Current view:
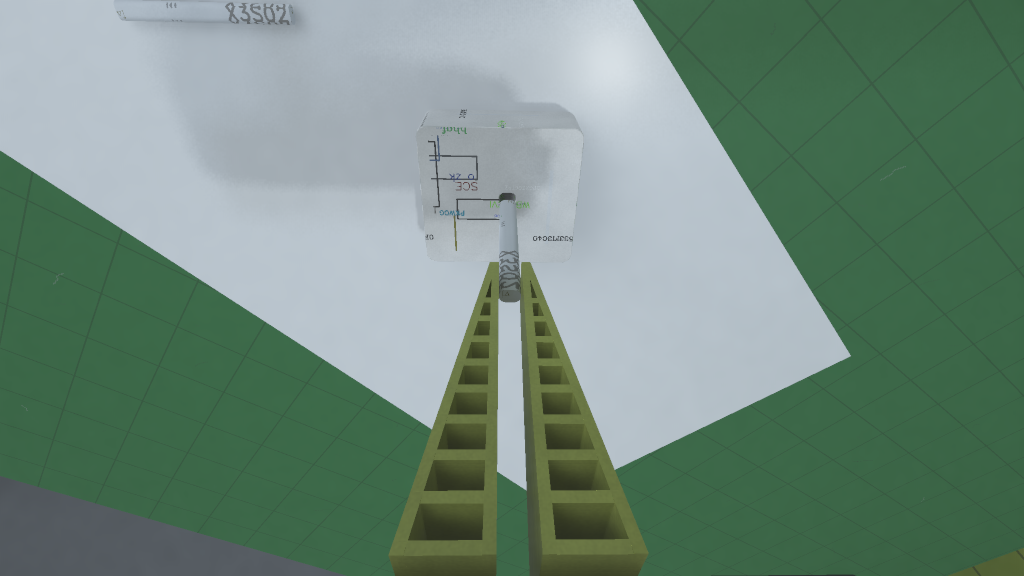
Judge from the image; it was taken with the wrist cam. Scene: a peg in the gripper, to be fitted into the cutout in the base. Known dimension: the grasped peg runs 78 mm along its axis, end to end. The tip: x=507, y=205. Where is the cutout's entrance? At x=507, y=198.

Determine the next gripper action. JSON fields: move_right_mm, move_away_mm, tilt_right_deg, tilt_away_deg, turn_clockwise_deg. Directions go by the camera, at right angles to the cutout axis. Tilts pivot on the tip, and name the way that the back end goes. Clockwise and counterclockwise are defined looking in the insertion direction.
{"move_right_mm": 0.0, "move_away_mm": -0.2, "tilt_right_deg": 0, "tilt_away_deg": 0, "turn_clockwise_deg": 0}
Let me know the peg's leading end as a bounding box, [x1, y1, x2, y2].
[499, 200, 515, 210]
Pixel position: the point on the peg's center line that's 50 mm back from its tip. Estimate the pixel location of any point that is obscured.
x=509, y=256
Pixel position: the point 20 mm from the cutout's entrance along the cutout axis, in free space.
x=507, y=216
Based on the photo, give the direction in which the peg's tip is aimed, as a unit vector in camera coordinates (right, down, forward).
[-0.02, -0.57, 0.82]
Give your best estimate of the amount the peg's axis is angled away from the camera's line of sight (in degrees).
25°
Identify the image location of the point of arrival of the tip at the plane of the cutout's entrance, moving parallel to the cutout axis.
x=507, y=199
